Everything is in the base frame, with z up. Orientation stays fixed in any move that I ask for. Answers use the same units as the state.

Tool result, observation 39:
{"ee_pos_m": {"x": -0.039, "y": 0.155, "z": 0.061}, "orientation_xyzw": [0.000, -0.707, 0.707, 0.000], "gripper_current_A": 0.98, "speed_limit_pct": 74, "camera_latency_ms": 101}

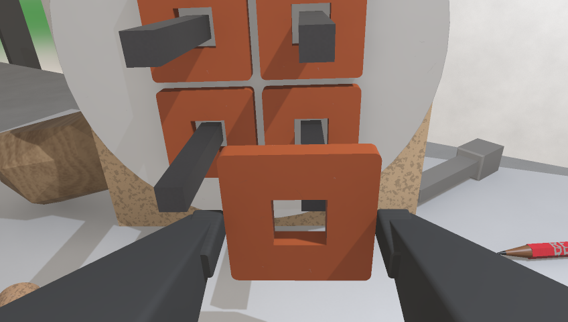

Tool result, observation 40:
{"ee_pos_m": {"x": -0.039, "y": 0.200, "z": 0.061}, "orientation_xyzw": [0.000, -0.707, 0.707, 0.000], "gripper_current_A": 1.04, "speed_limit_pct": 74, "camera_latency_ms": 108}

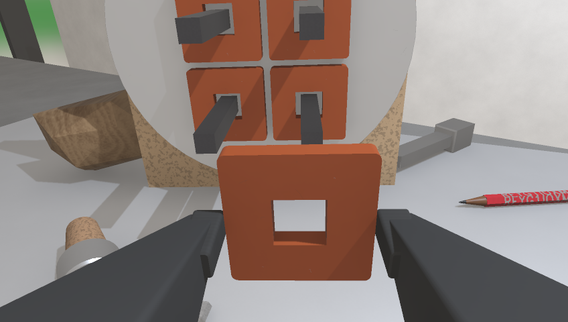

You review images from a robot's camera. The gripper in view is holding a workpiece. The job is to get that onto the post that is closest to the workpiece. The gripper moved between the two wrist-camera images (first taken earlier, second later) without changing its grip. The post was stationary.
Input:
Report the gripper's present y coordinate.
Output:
0.200
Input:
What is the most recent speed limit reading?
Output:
74%
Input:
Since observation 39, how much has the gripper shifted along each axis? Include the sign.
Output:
{"x": 0.000, "y": 0.045, "z": 0.000}
